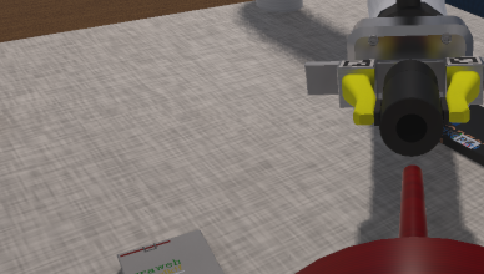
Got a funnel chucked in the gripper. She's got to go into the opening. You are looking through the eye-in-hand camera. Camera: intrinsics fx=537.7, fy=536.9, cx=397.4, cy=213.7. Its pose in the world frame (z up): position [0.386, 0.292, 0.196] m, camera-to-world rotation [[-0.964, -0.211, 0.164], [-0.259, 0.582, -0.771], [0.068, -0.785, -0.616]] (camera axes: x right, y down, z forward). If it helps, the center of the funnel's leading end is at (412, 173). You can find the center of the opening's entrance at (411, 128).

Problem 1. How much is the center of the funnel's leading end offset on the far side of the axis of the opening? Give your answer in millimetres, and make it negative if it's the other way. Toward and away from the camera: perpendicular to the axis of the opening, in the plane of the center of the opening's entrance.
4.4

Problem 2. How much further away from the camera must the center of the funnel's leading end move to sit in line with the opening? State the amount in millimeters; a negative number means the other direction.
-4.4

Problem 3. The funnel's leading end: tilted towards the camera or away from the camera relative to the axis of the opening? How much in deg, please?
Towards, 0.4 deg

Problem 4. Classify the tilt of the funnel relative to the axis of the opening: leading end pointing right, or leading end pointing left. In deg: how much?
Right, 0.2 deg

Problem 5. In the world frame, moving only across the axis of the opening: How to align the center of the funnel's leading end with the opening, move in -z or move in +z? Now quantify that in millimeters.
+z, 4.4 mm

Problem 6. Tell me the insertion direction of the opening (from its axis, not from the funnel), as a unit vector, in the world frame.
[0.24, -0.97, -0.08]

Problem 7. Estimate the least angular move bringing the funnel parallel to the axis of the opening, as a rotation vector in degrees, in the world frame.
[0, 0, 0]
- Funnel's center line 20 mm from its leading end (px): (412, 207)
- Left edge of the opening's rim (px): (396, 128)
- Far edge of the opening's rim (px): (411, 142)
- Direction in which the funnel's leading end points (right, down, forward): [0.02, -0.55, 0.83]
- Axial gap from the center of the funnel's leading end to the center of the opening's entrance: 25.3 mm
